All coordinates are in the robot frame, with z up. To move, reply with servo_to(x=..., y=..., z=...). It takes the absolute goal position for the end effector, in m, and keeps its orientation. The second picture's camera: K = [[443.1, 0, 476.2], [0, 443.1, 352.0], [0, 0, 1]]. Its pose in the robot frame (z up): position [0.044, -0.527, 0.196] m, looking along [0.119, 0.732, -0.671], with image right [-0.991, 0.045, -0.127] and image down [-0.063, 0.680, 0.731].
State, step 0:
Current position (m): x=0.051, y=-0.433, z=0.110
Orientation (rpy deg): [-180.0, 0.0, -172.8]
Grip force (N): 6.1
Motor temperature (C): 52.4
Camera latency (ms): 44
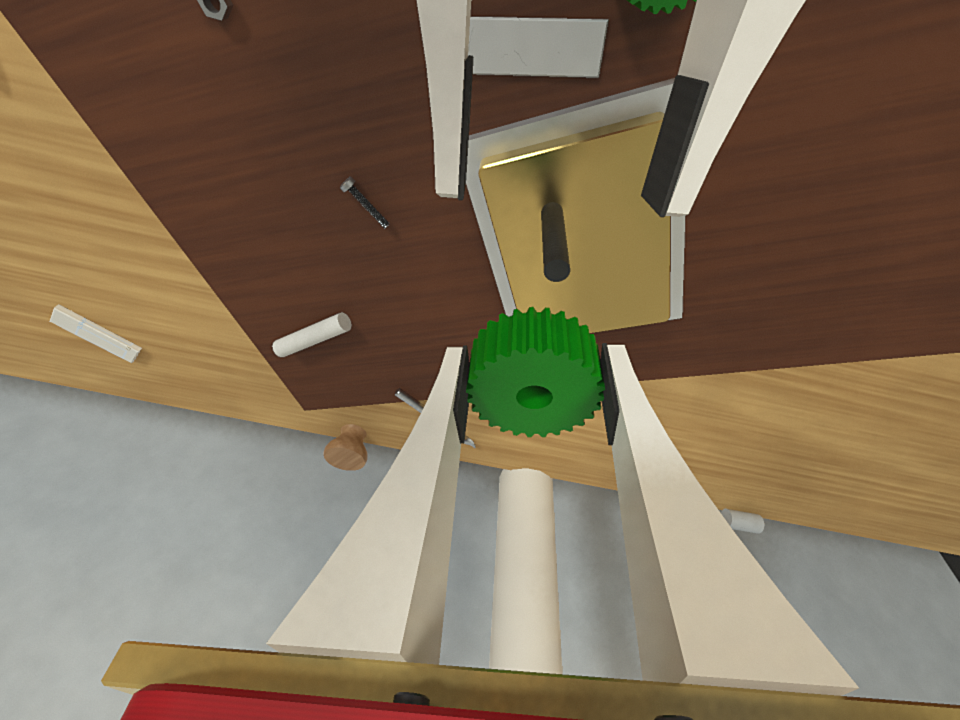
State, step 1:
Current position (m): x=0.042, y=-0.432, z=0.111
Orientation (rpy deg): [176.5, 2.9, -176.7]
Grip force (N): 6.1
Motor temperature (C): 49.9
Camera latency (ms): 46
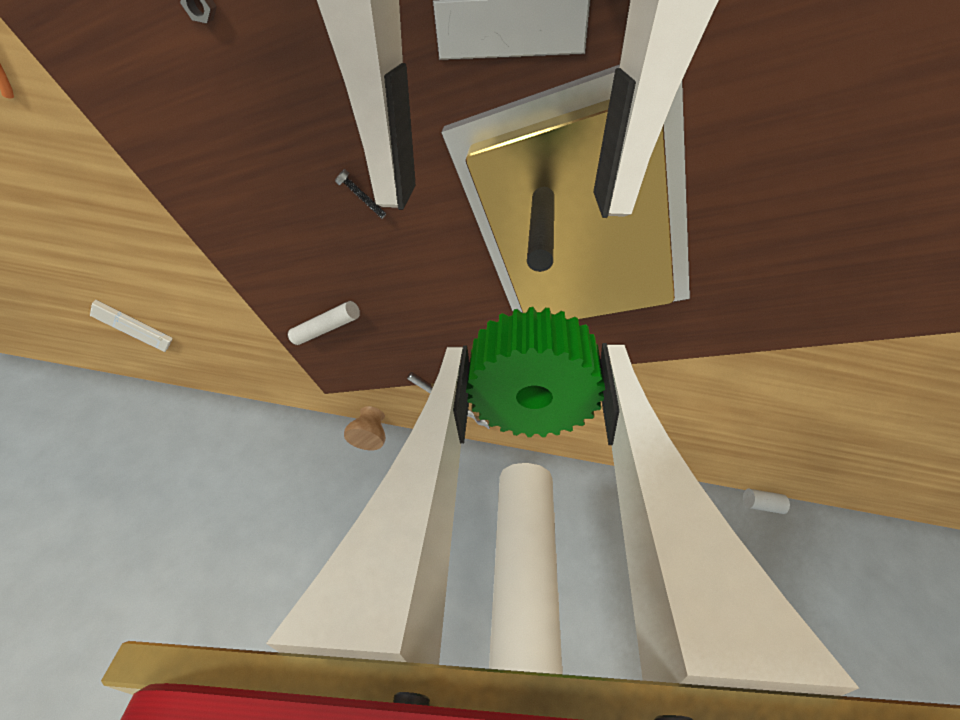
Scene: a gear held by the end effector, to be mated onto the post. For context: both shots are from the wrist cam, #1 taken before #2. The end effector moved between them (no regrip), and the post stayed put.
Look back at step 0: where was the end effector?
x=0.051, y=-0.433, z=0.110
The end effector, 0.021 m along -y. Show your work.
Now at x=0.042, y=-0.432, z=0.111
Move by x=0.000, y=-0.021, z=0.000
x: 0.042 + 0.000 = 0.042
y: -0.432 - 0.021 = -0.453
z: 0.111 + 0.000 = 0.111
Answer: servo_to(x=0.042, y=-0.453, z=0.111)
